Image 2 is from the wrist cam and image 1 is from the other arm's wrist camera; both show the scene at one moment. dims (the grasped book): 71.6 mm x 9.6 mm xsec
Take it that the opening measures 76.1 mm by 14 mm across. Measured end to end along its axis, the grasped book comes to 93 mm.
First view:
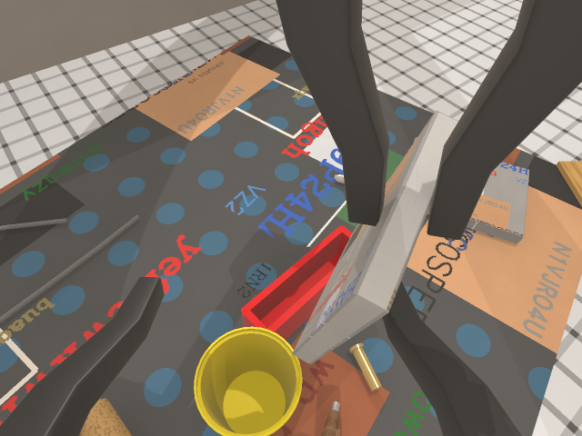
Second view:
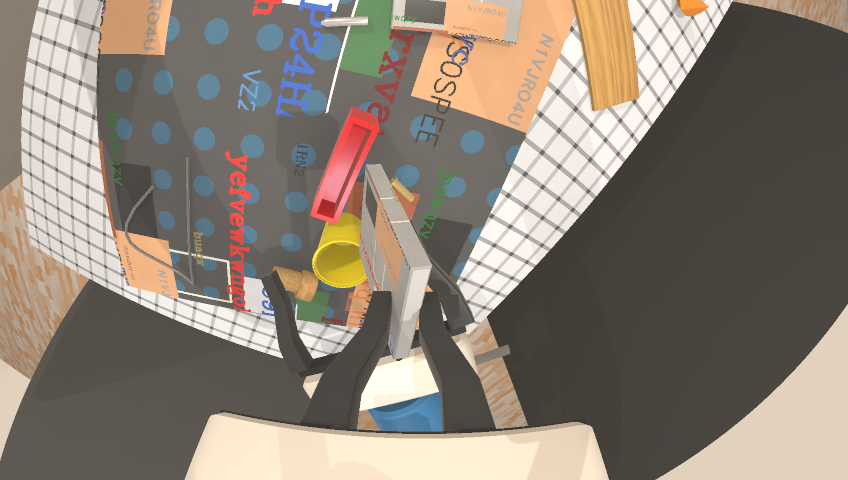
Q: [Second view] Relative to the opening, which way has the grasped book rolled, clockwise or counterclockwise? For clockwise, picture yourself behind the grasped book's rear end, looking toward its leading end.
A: counterclockwise
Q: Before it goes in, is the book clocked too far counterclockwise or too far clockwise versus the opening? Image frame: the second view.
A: counterclockwise
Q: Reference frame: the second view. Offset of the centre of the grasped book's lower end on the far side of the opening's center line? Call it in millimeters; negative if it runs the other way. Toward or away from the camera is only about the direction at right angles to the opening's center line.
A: 15.8
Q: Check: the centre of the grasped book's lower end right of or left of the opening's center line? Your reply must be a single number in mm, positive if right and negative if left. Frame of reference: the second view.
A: 19.3
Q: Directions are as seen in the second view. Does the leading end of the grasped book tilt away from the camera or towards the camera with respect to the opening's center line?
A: towards
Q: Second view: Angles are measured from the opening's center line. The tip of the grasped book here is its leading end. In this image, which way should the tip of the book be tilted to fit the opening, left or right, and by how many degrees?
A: Right, 10.6 degrees
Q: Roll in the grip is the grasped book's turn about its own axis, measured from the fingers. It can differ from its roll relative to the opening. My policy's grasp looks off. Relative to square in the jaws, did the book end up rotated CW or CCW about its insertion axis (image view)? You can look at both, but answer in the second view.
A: CW
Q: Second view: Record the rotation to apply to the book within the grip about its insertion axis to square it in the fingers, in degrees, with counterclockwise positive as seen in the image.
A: +10.3°
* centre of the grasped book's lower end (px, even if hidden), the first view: x=333, y=292
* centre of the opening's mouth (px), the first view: x=307, y=275
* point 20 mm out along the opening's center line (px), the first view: x=310, y=258
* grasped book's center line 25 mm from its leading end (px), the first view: x=347, y=275
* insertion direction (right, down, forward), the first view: [-0.02, 0.60, 0.80]
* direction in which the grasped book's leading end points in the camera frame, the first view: [-0.16, 0.47, 0.87]
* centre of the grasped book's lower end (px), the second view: x=368, y=211
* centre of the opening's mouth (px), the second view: x=342, y=173
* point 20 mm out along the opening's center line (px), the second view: x=340, y=185
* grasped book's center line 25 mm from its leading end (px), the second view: x=376, y=233
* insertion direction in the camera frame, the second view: [-0.16, -0.58, 0.80]
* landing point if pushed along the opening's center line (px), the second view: x=367, y=193
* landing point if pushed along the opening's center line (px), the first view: x=328, y=312
